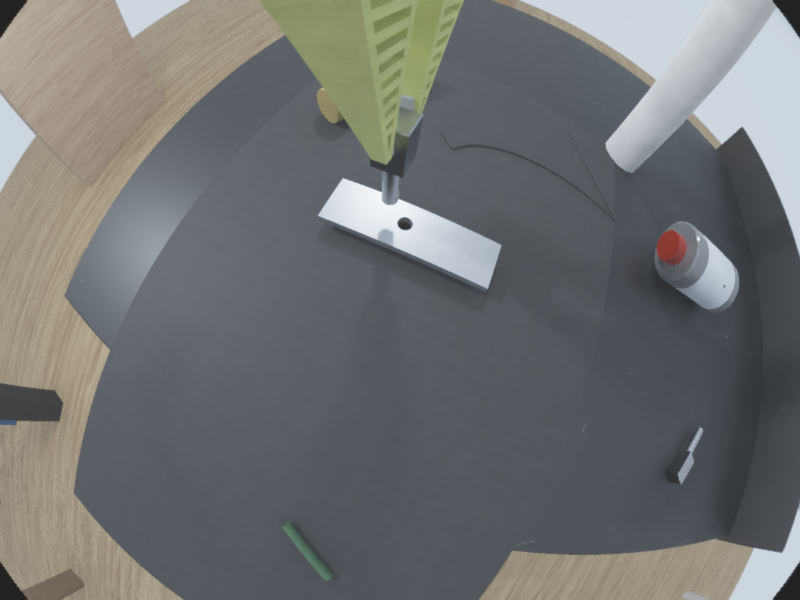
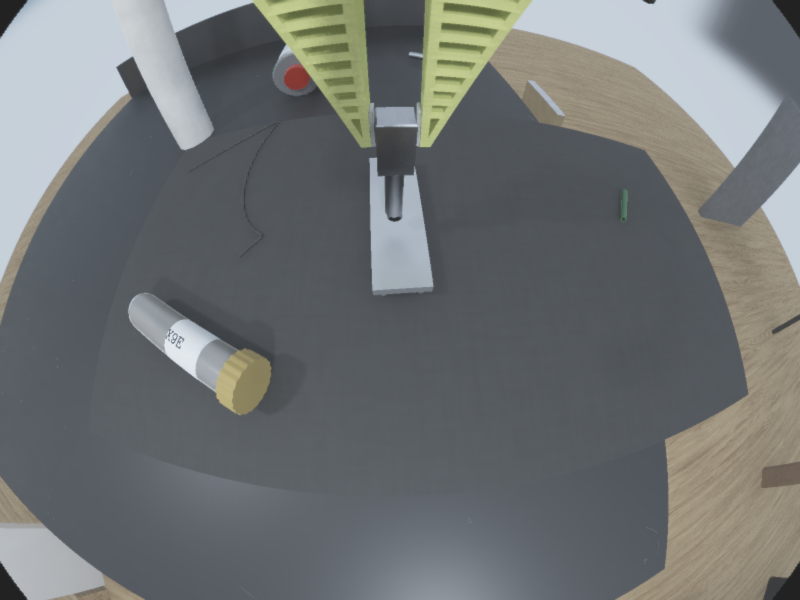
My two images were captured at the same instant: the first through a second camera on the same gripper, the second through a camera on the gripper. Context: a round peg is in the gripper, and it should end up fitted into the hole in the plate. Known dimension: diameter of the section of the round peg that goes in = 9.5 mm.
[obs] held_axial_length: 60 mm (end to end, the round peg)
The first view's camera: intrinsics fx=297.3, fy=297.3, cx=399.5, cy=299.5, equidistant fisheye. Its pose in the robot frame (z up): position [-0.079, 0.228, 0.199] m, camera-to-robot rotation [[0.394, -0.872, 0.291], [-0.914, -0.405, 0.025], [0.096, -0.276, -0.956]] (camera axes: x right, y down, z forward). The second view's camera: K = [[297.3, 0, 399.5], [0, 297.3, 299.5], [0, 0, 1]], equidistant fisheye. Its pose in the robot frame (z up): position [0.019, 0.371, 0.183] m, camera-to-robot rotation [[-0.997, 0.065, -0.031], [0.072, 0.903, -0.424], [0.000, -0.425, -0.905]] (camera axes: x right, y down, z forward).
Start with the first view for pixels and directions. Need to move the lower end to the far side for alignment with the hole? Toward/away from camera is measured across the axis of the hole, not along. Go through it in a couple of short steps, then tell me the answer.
The first view: lower end at (389, 198), hole at (405, 223)
The second view: lower end at (393, 210), hole at (394, 215)
Let g be the gap along the axis, d the offset away from the first view's camera, and s the offset to the right in the first view
s ≈ -11.1 mm
In the first view it looks 12.2 mm out along the axis: 0.52 g + 0.85 d + 0.05 s = 12.2
In the second view it looks 2.7 mm out along the axis: 0.66 g - 0.24 d + 0.71 s = 2.7
Solving: g = 17.6 mm, d = 4.3 mm
Answer: no
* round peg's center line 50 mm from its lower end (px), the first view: (396, 134)
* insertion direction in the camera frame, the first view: [-0.10, 0.28, 0.96]
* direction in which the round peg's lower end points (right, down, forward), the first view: [-0.08, 0.25, 0.96]
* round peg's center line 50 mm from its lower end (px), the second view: (395, 134)
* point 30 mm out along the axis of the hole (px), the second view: (394, 179)
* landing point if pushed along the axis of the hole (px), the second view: (394, 230)
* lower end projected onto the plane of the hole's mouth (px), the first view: (388, 215)

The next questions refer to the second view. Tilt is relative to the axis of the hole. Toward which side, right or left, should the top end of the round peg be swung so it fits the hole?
left

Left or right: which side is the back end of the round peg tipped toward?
Right
